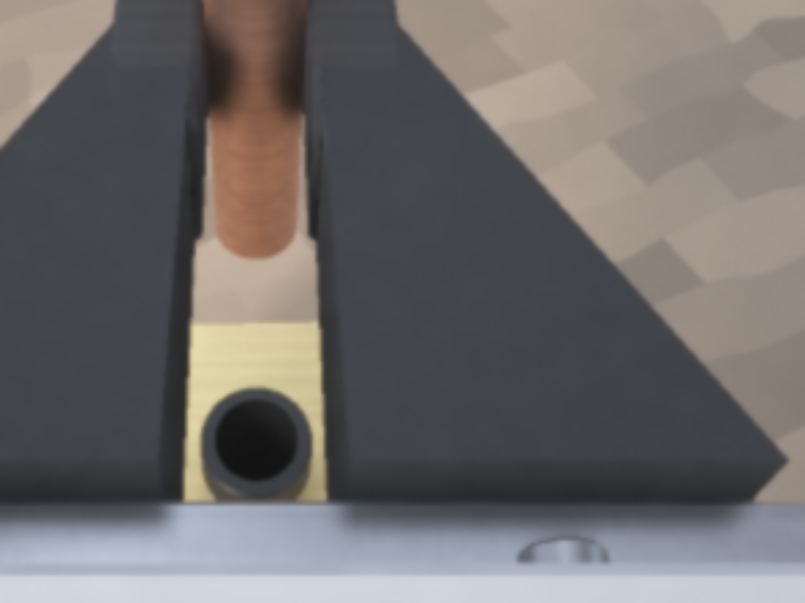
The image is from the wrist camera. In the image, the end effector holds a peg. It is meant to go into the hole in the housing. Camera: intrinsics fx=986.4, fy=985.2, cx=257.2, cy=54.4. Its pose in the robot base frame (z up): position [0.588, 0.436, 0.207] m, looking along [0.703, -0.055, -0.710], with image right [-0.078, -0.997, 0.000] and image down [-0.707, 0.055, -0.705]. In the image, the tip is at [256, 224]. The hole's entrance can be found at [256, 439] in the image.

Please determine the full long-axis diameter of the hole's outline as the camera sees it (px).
84 px

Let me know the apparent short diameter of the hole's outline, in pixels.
82 px

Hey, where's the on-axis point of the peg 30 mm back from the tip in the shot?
[255, 44]

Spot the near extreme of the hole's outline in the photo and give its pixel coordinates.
[256, 481]

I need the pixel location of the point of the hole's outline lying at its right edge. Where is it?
[298, 439]

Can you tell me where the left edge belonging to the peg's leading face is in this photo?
[215, 225]

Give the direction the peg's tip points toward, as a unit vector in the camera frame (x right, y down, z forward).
[0.00, 0.70, 0.71]

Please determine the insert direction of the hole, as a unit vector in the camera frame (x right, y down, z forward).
[0.00, 0.70, 0.71]

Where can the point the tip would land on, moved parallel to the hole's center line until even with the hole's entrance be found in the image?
[256, 365]

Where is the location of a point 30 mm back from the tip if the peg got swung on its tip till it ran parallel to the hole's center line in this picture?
[255, 44]

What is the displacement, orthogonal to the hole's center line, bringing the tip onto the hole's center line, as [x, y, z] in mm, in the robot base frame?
[-10.7, 0.8, 0.0]

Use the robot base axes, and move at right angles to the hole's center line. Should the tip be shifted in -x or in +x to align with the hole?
-x

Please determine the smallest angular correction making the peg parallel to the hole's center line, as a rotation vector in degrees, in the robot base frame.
[0, 0, 0]

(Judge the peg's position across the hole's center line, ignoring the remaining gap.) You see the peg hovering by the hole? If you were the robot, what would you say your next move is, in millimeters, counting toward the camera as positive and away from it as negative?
+11 mm
